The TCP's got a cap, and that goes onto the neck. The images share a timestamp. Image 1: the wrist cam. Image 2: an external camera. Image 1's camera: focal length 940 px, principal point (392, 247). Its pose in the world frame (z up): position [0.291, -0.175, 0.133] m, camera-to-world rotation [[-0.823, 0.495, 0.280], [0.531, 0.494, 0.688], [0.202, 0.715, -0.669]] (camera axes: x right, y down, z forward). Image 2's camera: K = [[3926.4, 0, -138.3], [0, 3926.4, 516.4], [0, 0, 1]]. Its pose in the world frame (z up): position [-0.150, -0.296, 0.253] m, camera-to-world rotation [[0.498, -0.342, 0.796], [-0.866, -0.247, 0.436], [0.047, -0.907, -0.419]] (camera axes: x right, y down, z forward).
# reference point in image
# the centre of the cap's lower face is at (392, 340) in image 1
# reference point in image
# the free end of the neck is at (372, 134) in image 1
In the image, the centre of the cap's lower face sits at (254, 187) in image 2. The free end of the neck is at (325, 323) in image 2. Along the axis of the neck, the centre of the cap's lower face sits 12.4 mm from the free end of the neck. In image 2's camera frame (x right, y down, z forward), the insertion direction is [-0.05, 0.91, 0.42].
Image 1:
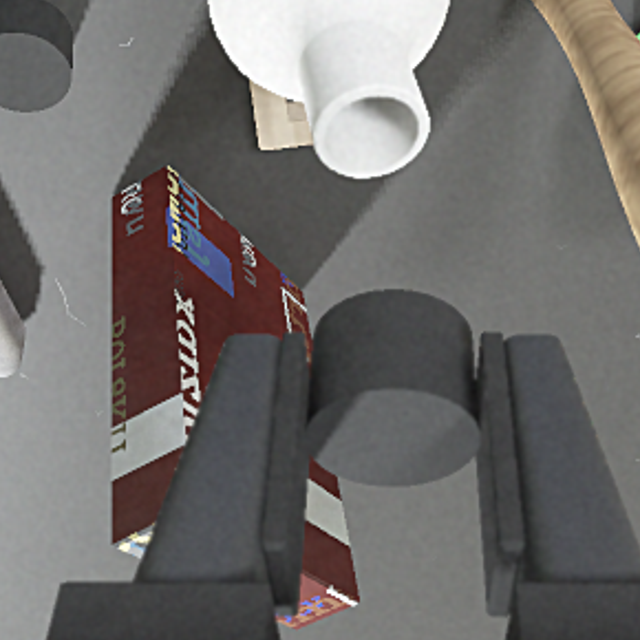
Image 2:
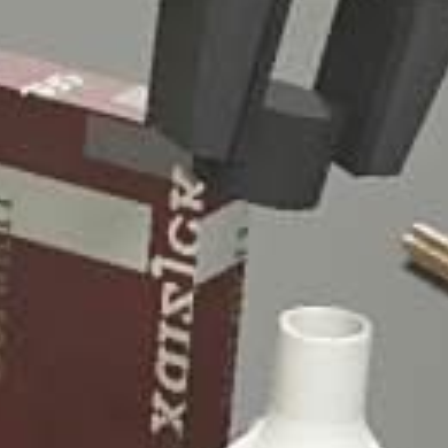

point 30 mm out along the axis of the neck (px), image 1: (437, 354)
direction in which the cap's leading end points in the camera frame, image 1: [0.00, -0.71, 0.70]
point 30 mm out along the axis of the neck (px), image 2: (347, 113)
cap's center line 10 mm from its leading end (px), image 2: (274, 120)
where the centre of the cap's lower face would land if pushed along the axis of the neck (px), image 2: (246, 271)
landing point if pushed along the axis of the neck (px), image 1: (372, 262)

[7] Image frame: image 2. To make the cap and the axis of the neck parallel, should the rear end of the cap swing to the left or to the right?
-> left

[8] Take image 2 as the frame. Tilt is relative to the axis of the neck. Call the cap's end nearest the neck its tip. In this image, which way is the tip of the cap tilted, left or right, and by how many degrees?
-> Left, 10 degrees

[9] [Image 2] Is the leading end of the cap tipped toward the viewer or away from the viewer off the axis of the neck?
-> toward

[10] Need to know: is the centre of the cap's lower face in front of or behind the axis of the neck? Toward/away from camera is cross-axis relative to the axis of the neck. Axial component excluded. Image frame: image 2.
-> behind

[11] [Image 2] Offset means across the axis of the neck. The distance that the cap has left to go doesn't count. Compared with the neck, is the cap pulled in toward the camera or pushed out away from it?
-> Pushed out
